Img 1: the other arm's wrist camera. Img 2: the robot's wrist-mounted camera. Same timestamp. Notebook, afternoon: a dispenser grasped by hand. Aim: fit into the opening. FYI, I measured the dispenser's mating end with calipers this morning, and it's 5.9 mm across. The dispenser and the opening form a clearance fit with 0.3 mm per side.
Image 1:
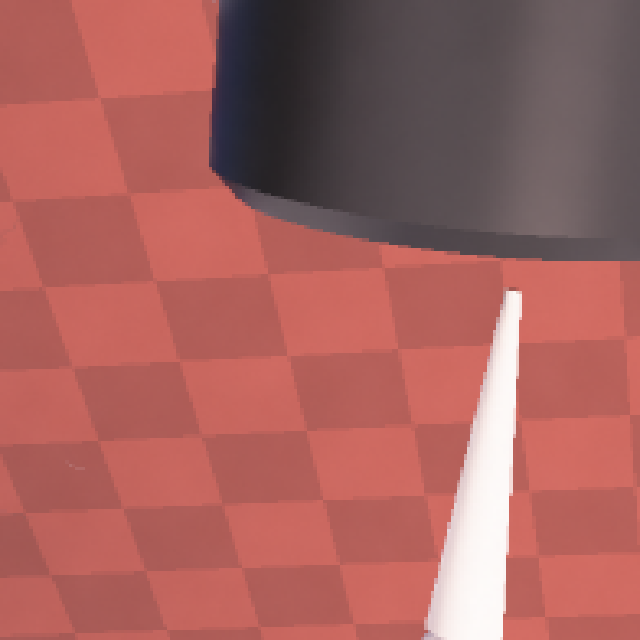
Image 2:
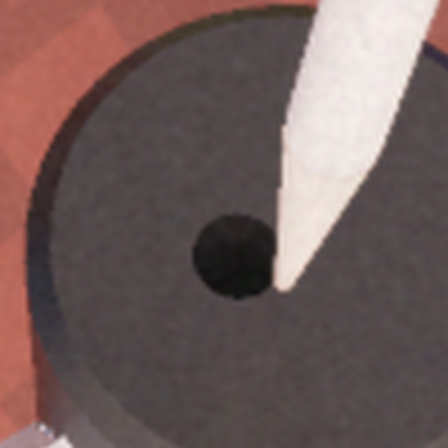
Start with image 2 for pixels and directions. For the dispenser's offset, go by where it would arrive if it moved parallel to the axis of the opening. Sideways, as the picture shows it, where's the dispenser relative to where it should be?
Too far right

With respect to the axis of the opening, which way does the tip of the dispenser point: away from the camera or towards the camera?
Away

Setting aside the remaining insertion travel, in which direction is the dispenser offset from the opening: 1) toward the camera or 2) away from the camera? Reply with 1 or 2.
1

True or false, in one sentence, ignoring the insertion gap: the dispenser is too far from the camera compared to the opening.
False, it is not too far from the camera.

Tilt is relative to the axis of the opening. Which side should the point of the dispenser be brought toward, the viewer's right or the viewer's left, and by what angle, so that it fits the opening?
The viewer's right, 3.8°

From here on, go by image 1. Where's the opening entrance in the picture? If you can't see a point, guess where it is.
(527, 213)

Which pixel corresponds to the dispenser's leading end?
(513, 290)

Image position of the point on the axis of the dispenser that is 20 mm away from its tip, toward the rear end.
(474, 555)

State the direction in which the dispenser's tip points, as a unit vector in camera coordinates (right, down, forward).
[0.13, -0.95, -0.27]

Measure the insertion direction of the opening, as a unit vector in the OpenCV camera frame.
[0.09, -0.94, -0.34]

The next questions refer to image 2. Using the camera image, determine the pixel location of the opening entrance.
(237, 256)

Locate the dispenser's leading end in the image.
(283, 281)

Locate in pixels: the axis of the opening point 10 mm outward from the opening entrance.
(243, 198)

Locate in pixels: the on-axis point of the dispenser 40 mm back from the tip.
(366, 36)

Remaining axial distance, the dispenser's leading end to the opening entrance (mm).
4.8 mm

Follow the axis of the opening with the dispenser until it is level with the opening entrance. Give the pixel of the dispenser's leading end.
(279, 308)

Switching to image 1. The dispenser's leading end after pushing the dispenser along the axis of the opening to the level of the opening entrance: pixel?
(521, 223)
